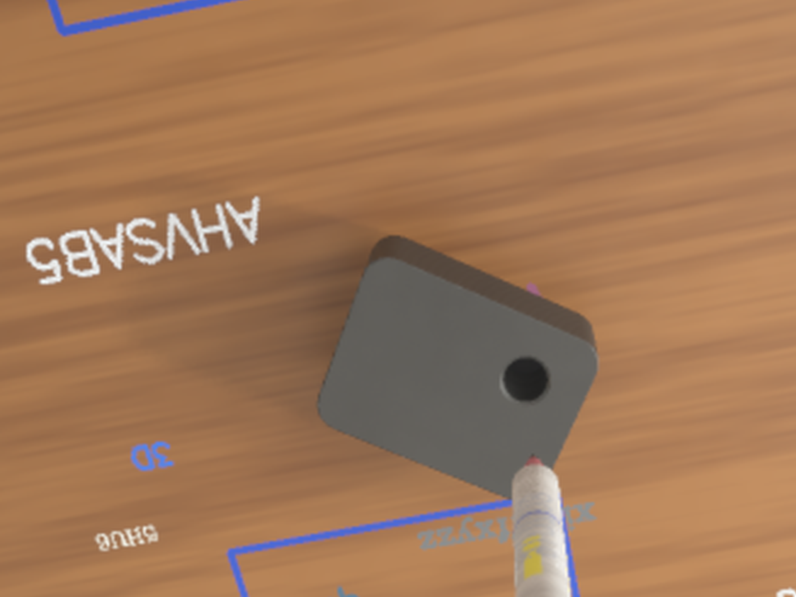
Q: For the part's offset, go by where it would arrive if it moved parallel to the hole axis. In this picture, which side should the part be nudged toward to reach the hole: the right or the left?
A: It should be nudged toward the left.

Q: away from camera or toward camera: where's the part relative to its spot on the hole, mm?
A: away from camera, 4 mm

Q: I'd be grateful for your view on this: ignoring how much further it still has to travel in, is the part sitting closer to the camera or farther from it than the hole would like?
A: farther

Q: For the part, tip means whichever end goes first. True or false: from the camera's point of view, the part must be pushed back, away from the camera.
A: False
